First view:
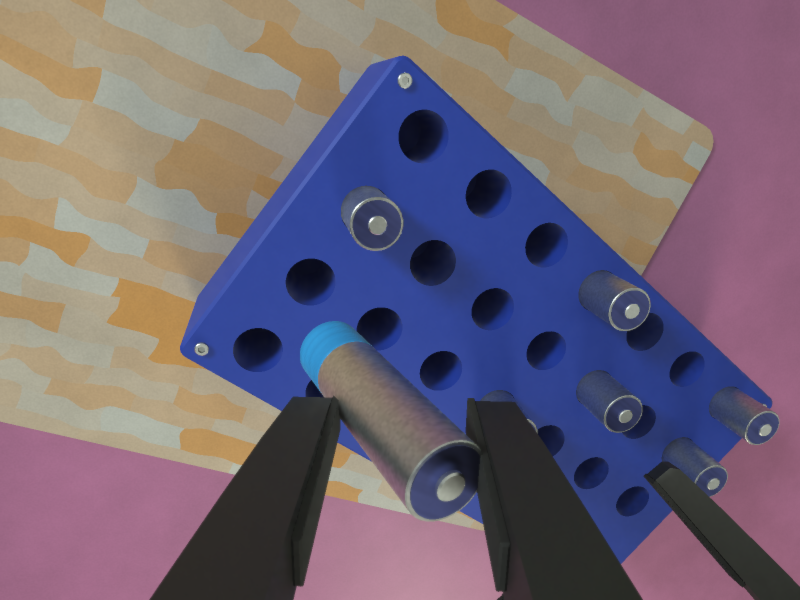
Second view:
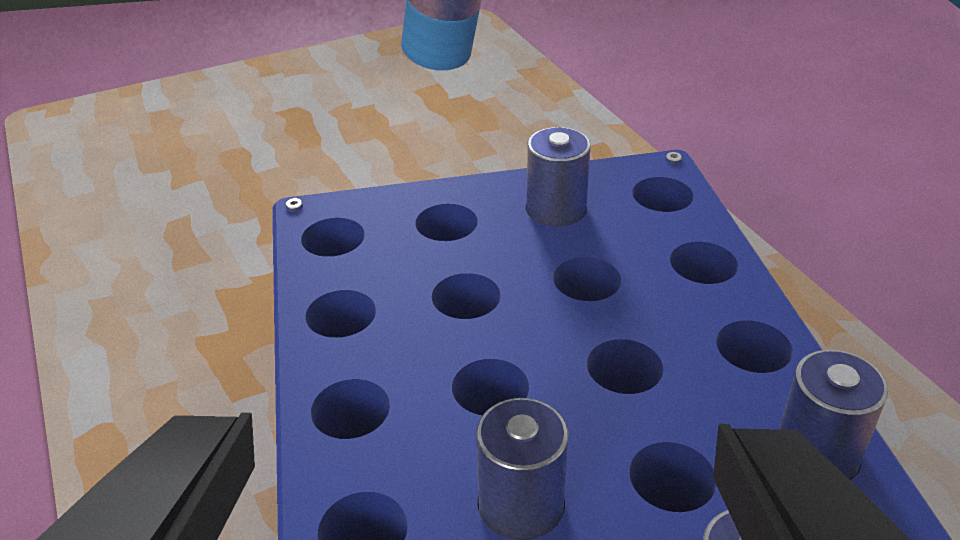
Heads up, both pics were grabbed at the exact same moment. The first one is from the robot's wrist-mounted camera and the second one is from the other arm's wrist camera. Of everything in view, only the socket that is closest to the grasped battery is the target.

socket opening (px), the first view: (310, 282)
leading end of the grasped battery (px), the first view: (329, 350)
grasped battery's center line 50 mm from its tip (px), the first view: (447, 483)
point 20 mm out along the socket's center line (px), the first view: (316, 305)
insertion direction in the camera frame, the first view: [-0.21, -0.34, 0.92]
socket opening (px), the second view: (446, 221)
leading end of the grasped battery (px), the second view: (436, 49)
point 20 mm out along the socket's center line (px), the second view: (442, 149)
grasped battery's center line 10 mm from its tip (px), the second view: (442, 7)
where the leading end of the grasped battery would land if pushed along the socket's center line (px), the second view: (445, 226)
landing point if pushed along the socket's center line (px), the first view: (314, 286)

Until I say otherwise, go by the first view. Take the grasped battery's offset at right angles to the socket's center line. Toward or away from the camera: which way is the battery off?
Away from the camera

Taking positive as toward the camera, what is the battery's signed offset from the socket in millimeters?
-1.6 mm

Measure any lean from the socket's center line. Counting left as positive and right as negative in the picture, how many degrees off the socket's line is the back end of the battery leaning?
-15°

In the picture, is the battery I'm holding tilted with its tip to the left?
Yes

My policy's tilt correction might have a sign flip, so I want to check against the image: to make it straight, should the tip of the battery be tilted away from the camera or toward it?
The tip should be tilted away from the camera.

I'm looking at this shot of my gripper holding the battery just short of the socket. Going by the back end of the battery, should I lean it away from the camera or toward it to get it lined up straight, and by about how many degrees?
Toward the camera, 4°

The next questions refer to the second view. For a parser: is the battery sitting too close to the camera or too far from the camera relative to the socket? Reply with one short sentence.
It is too close to the camera.

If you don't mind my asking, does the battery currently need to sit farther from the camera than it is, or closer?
farther

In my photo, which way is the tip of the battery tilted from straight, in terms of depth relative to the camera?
Away from the camera

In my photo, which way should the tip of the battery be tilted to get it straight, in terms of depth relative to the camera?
Toward the camera
